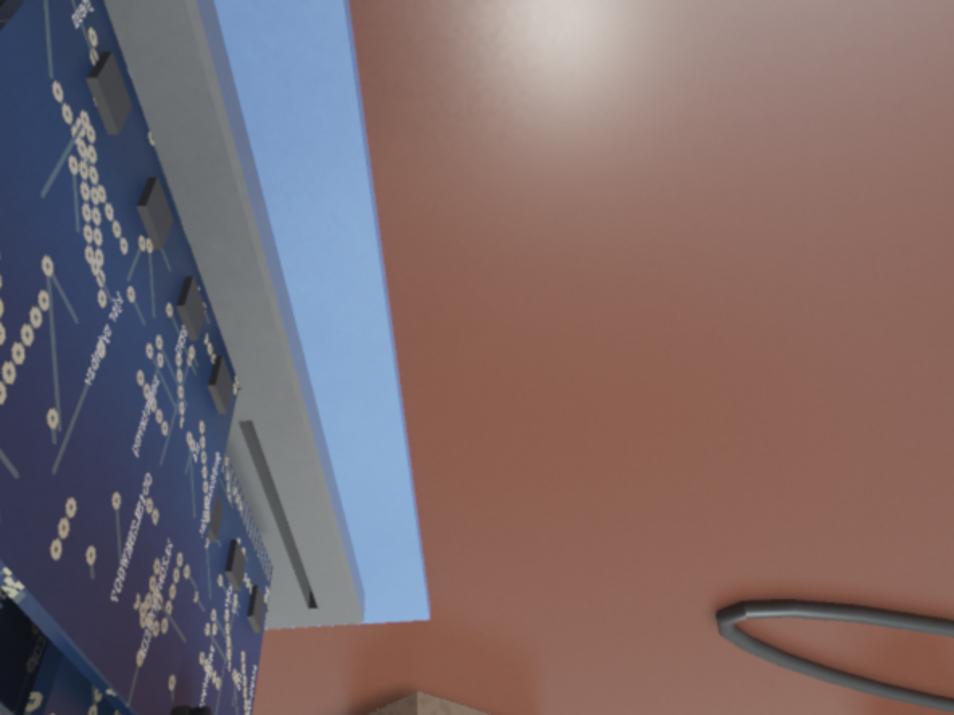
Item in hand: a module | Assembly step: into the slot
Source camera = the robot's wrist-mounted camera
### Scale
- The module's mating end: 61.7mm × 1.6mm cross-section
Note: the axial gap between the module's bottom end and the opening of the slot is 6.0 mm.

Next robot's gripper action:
Move the module 11 mm right and 26 mm farther from the camera. Then guide it straight in.
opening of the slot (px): [284, 529]
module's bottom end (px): [226, 463]
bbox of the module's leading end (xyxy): [160, 319, 271, 563]
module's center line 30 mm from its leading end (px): [188, 647]
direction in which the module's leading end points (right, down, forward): [-0.06, -0.74, 0.67]
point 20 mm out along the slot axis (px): [271, 629]
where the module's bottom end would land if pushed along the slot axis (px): [232, 433]
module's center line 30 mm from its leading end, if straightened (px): [188, 647]
